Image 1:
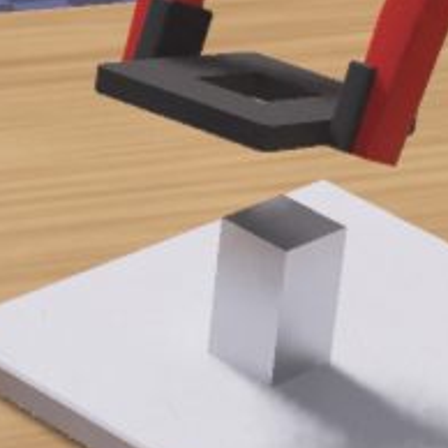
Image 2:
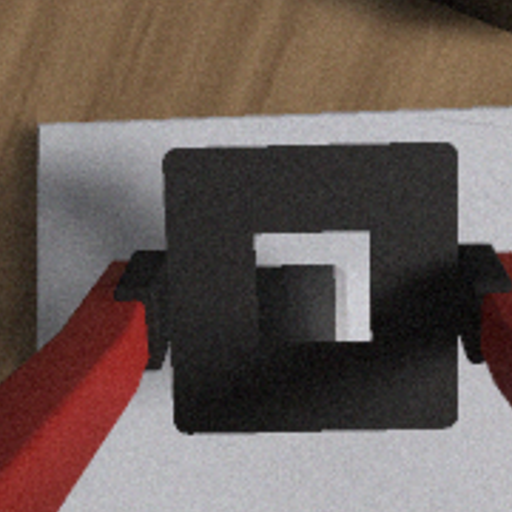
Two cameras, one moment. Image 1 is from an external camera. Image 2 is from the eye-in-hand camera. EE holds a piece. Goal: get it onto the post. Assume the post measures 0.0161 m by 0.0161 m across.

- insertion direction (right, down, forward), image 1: [-0.16, 0.88, 0.45]

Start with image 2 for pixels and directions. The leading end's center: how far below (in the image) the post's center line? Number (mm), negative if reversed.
-3.7

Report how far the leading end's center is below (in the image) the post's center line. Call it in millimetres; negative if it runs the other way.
-3.7
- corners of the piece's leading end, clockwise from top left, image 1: (88, 90), (248, 76), (418, 135), (263, 154)
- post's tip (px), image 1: (284, 222)
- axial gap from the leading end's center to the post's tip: 20.2 mm
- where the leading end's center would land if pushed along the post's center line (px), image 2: (326, 290)
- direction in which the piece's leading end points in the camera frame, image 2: [0.00, -0.14, 0.99]
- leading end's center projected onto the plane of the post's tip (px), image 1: (244, 213)
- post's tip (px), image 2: (288, 312)
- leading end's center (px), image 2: (313, 286)

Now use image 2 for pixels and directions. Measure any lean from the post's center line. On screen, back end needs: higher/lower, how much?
Higher, 11°

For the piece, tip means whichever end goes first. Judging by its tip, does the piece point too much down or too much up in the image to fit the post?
up

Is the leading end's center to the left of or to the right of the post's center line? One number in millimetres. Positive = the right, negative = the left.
6.5

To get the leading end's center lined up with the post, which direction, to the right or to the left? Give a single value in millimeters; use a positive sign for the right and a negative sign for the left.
-6.5
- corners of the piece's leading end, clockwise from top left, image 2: (166, 148), (453, 141), (453, 419), (178, 425)
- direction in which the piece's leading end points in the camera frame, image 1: [-0.18, 0.95, 0.24]
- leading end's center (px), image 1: (255, 113)

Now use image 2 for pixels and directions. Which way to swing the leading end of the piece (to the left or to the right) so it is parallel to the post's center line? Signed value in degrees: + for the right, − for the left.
6

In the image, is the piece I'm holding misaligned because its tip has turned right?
No

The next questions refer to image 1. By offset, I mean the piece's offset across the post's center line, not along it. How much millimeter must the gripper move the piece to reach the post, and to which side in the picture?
7.3 mm to the right

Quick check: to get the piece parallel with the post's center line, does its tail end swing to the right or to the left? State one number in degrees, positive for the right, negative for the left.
-2

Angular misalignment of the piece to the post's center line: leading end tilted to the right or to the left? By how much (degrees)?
left, 2°

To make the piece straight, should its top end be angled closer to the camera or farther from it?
It should be angled closer to the camera.

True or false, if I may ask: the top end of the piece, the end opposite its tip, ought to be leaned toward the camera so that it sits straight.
True
